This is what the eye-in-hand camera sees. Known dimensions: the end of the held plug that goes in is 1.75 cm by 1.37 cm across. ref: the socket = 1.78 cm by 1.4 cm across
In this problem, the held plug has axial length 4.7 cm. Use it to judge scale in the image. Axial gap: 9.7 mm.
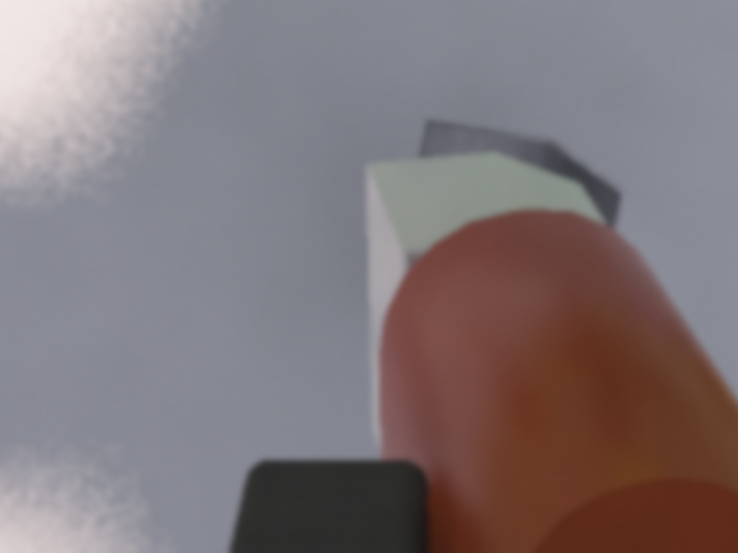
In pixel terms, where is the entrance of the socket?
[504, 266]
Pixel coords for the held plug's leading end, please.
[475, 285]
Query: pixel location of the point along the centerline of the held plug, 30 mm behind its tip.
[576, 496]
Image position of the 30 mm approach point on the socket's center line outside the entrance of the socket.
[580, 456]
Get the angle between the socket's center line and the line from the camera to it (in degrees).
22°
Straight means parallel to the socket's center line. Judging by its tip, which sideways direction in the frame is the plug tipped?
Left
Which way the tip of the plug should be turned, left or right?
It should be turned to the right.
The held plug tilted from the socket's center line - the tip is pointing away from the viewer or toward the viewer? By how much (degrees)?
Toward, 1°
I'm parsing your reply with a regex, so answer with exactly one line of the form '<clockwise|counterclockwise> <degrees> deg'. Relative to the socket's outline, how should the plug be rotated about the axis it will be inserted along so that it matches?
clockwise 13 deg
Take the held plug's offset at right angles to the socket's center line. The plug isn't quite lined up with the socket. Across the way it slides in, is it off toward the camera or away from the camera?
toward
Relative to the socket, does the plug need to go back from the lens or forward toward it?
Back from the lens, 4 mm.
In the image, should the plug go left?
No
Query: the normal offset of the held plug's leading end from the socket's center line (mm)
4 mm
